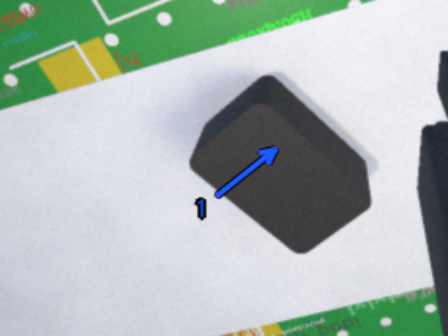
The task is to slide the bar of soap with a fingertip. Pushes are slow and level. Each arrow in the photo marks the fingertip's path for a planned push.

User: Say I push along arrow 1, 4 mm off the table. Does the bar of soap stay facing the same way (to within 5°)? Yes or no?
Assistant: No
